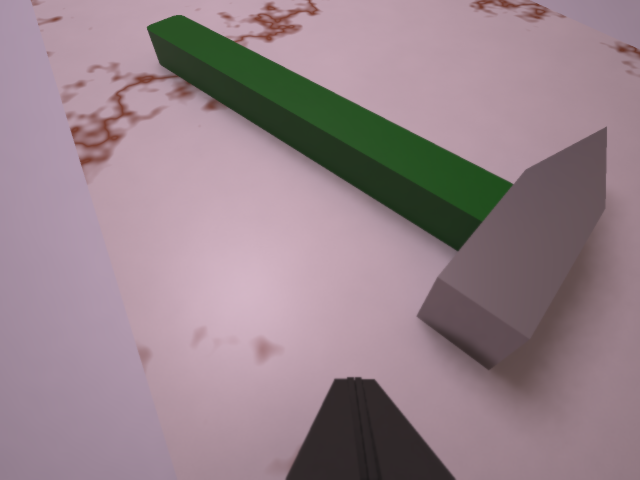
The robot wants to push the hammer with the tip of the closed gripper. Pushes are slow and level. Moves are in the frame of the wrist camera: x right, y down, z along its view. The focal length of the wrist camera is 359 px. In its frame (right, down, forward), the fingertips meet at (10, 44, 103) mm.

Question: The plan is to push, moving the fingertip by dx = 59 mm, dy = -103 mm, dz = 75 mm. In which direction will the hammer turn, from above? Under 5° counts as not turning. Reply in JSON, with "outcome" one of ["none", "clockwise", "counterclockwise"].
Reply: {"outcome": "clockwise"}

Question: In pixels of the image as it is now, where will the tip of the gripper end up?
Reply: (457, 121)

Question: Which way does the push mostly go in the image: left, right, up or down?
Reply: up

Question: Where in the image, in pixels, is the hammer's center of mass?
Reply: (487, 220)

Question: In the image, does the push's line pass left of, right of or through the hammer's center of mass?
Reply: Left of it
